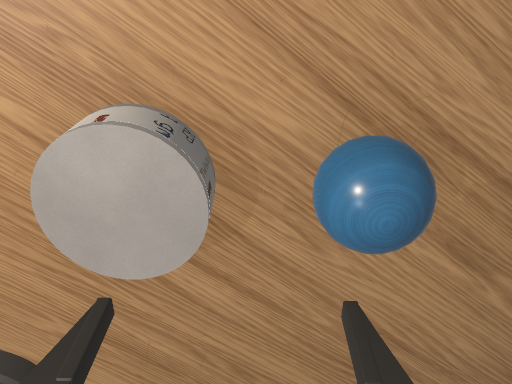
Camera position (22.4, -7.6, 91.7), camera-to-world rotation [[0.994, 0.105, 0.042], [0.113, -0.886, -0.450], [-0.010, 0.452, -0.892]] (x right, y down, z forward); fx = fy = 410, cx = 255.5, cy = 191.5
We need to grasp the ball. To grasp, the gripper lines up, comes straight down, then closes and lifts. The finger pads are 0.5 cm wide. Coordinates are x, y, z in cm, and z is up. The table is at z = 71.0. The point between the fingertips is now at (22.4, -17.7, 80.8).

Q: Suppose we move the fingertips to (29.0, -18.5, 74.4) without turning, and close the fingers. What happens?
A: It slips out as the fingers close.

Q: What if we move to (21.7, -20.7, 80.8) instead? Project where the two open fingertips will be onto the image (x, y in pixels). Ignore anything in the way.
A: (96, 365) and (304, 368)

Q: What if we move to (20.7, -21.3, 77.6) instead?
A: (100, 313) and (273, 315)

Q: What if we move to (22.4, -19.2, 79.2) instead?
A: (128, 305) and (326, 308)
